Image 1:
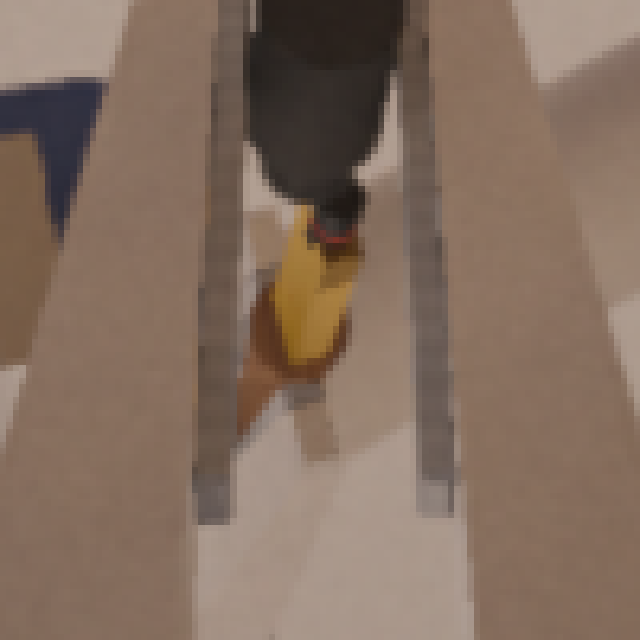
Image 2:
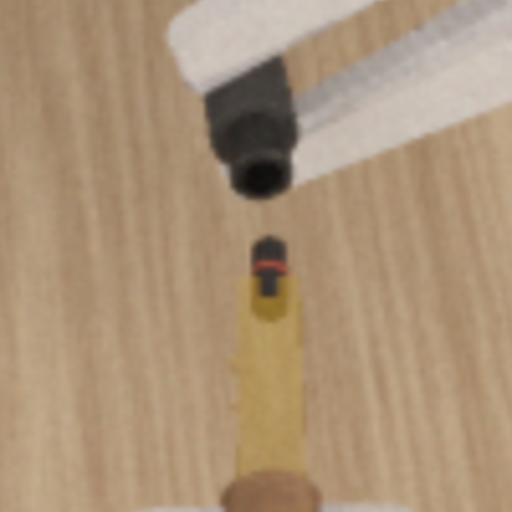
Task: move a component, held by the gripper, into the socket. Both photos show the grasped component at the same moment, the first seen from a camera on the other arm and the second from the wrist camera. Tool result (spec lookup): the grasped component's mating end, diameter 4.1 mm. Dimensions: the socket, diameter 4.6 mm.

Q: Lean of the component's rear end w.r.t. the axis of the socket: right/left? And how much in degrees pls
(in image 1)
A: Left, 3 deg
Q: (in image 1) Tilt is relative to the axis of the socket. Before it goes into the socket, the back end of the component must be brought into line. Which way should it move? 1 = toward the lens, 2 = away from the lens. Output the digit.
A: 1
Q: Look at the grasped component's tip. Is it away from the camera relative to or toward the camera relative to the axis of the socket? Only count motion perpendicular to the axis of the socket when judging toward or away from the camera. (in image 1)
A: Away
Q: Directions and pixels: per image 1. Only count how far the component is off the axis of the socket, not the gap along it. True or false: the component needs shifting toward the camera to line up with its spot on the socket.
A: True
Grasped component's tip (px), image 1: (342, 195)
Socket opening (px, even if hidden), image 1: (306, 162)
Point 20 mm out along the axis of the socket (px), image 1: (289, 273)
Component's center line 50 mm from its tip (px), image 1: (284, 370)
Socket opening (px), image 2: (262, 178)
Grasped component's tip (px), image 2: (268, 249)
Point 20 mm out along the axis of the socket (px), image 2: (285, 302)
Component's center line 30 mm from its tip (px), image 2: (270, 462)
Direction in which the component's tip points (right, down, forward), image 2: [-0.05, -0.63, 0.78]
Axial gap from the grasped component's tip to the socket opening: 8 mm
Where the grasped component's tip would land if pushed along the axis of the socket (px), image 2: (260, 202)
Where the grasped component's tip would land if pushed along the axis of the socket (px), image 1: (350, 149)
